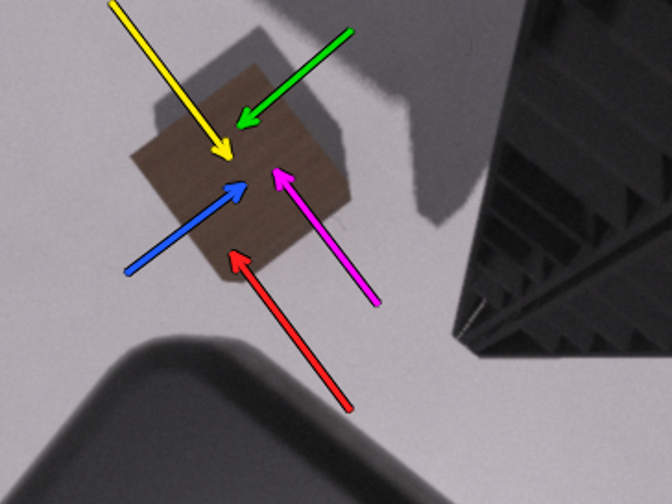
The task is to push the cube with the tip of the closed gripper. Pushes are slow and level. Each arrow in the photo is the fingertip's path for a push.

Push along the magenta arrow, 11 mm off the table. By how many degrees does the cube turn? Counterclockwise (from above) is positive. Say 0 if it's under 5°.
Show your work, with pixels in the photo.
The push goes from (377, 303) to (276, 171).
In the photo, it goes mostly up.
The center of mass is at (249, 180). Projected to the push's height, it's at (252, 183).
The push's line passes right of the center of mass.
Pushing up, right of the center of mass, turns it counterclockwise.
Answer: 49
